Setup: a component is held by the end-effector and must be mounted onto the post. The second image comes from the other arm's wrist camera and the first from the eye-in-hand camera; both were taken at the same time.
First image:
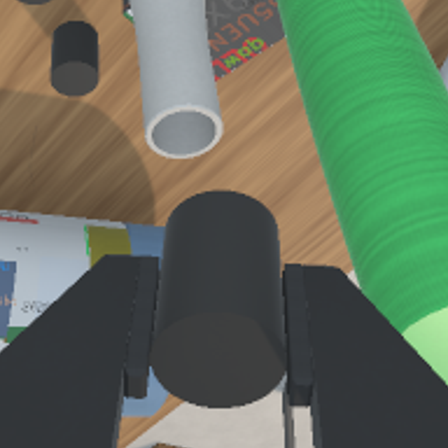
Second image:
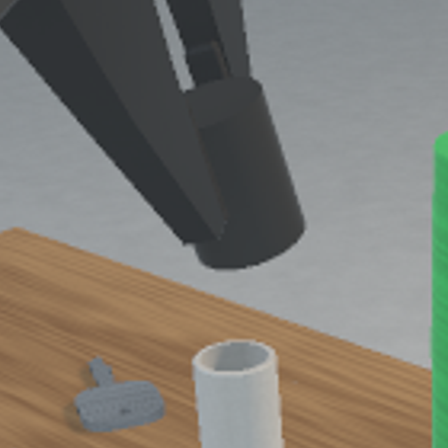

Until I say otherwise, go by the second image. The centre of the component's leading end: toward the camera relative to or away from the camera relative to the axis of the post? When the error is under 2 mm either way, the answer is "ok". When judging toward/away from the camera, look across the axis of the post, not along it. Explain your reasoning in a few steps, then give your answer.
The second image: leading end at x=251, y=241, post at x=234, y=356
The first image: leading end at x=221, y=233, post at x=184, y=133
Let g be the gap along the axis, d the offset away from the second image's camera, and s the offset to the right in the second image
s ≈ 3.6 mm
In the second image it looks 14.5 mm out along the axis: 0.91 g + 0.42 d = 14.5
In the first image it looks 3.2 mm across the axis (right is positive): 0.99 d + 0.14 s = 3.2
Solving: g = 14.7 mm, d = 2.7 mm
So: away
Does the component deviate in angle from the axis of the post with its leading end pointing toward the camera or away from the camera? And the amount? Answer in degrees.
6 degrees away
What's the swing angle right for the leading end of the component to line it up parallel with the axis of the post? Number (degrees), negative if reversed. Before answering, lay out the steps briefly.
Leading end at x=251, y=241
10 mm back along its center line: x=227, y=172
If it were straight, that would be at x=245, y=165
The difference has a component of 18.5 px left
At about 8.04 px/mm, that's 18.5 / 8.04 = 2.3 mm
Its tail end leans asin(2.3 / 10) = 13° that way, so its leading end points right
So: -13
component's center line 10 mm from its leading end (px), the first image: x=220, y=294
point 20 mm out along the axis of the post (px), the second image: x=221, y=211
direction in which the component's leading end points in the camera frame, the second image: [0.28, 0.80, 0.53]
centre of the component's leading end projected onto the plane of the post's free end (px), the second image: x=260, y=346
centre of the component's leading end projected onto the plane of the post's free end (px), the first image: x=208, y=145
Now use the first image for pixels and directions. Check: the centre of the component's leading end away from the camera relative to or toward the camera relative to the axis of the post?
away
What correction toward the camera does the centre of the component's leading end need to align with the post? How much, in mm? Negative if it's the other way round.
3.2
